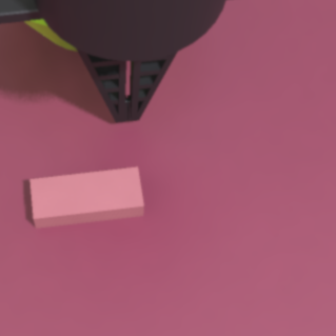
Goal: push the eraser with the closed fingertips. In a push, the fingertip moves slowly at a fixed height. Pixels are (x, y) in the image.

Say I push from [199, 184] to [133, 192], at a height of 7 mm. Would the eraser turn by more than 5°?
No

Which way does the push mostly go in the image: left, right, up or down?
left
